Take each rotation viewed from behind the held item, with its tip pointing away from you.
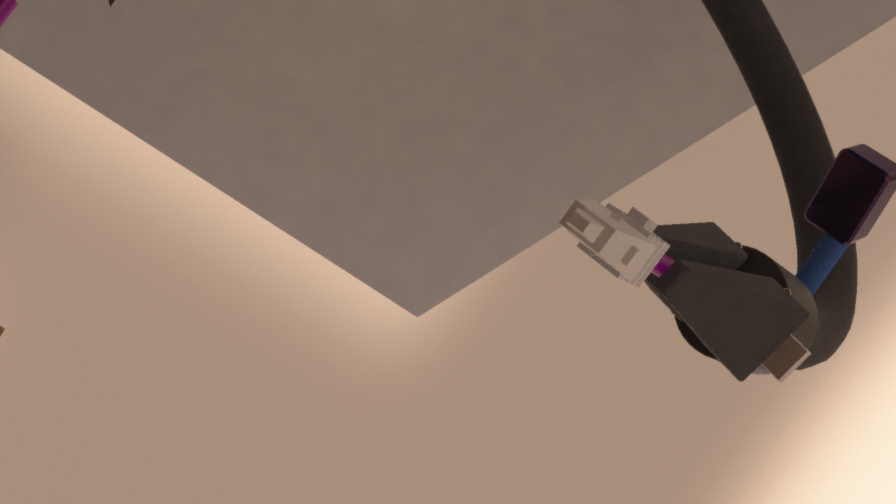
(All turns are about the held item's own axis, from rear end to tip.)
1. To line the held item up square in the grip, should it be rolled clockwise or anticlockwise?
anticlockwise
